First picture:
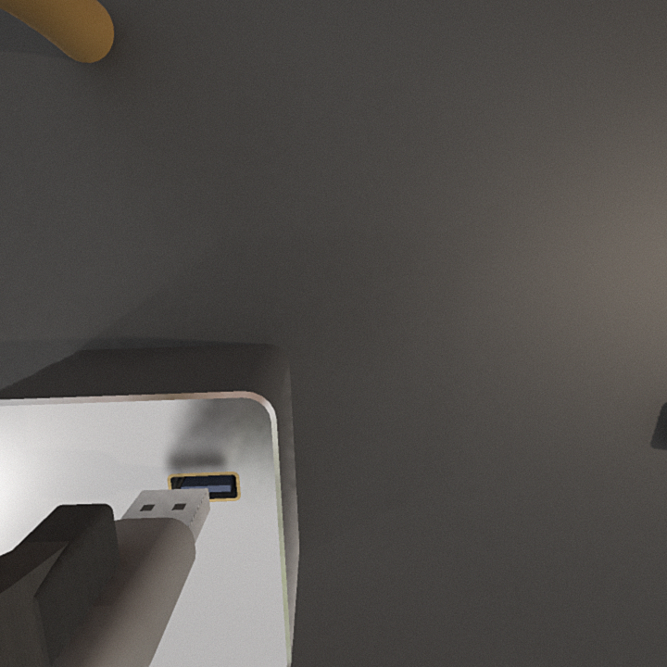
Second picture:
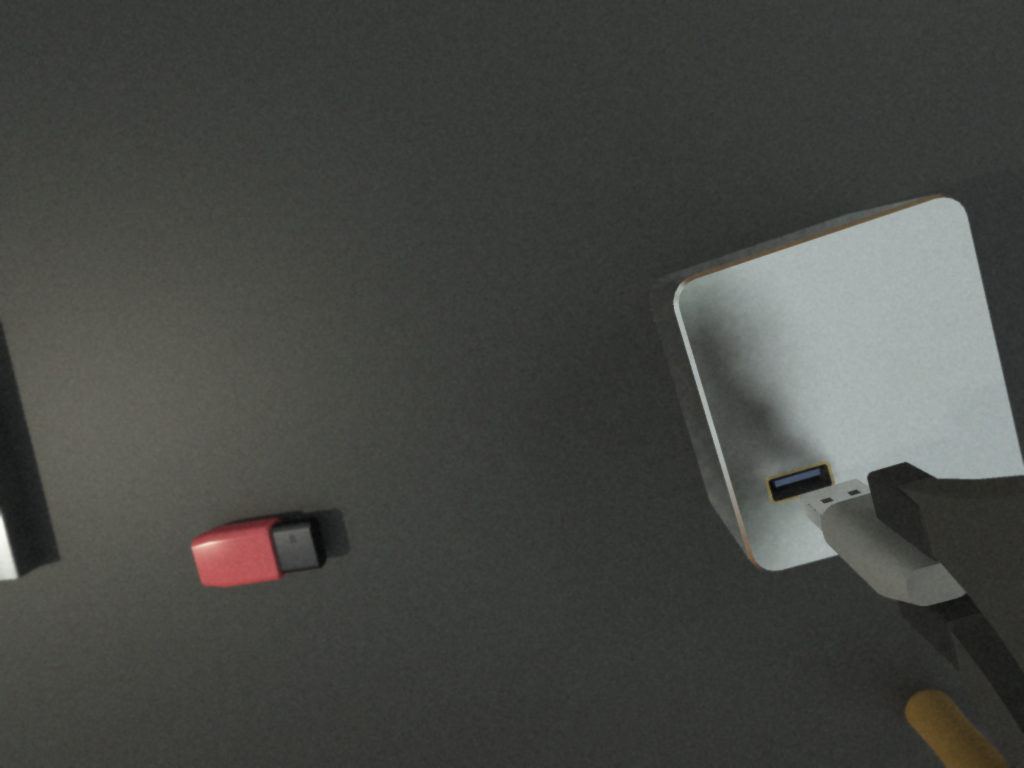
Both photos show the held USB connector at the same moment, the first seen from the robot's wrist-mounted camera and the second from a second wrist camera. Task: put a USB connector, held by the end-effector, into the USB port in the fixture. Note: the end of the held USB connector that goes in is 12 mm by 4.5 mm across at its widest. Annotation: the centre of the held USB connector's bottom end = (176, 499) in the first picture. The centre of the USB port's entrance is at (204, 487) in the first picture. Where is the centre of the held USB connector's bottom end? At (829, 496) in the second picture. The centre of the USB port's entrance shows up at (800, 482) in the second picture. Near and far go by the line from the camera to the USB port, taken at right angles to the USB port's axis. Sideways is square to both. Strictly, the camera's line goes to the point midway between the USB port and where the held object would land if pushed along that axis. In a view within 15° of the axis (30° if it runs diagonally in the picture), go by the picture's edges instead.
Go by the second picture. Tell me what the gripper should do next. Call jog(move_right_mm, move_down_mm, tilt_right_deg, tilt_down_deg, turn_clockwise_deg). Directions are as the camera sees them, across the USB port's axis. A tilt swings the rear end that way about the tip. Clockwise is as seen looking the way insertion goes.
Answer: jog(-3.6, -0.6, -1, -1, 0)
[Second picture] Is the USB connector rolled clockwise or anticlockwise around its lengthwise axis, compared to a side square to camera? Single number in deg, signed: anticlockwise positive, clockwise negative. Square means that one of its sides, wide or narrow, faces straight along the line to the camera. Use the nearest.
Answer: -33
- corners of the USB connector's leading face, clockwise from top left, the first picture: (141, 489), (208, 487), (210, 510), (144, 512)
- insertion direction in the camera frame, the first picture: [-0.03, -0.23, 0.97]
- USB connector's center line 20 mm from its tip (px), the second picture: (883, 538)
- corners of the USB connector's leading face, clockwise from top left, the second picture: (798, 494), (856, 477), (861, 497), (803, 514)
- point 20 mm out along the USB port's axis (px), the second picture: (842, 518)
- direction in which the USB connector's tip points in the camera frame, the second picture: [0.05, -0.19, 0.98]
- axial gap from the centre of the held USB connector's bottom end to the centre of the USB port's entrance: 6.4 mm
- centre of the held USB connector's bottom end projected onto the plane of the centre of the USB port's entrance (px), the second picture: (816, 485)
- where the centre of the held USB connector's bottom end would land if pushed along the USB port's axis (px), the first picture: (187, 480)
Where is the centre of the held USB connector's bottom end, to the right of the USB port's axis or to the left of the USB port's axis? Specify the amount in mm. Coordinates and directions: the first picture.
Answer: 3.6 mm left
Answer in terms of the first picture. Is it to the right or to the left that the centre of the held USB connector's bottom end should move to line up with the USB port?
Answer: right
